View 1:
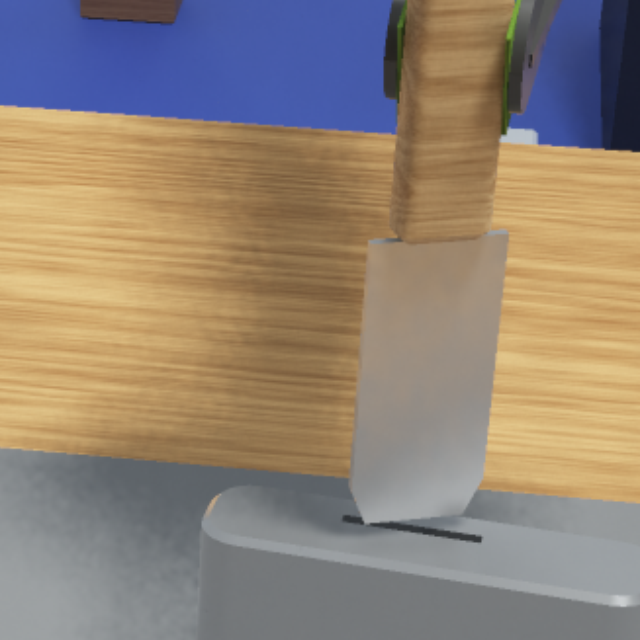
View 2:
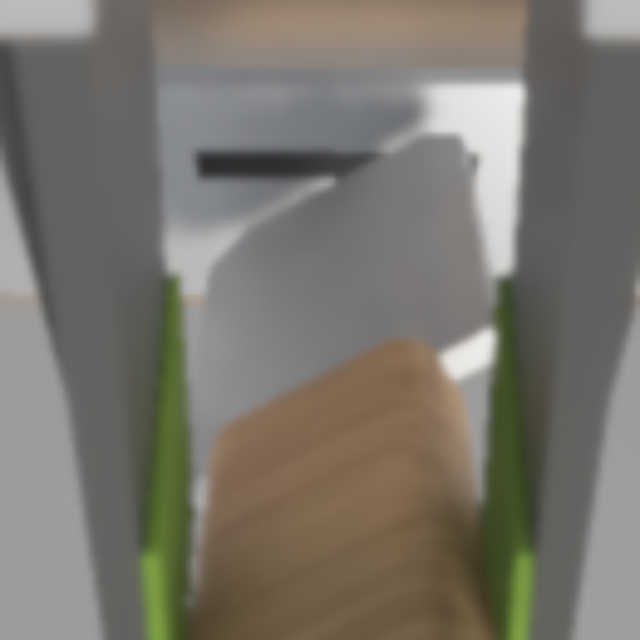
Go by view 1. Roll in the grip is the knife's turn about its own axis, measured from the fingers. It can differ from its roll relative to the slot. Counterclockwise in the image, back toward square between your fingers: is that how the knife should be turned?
No
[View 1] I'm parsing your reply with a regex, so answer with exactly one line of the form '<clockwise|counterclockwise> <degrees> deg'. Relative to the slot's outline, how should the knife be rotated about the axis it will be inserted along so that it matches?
clockwise 29 deg
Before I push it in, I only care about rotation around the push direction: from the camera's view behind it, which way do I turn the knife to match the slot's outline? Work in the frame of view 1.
Clockwise
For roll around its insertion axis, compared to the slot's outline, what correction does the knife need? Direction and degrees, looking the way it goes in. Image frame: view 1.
Clockwise 29°
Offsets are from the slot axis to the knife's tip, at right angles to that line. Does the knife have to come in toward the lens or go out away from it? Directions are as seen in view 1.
out
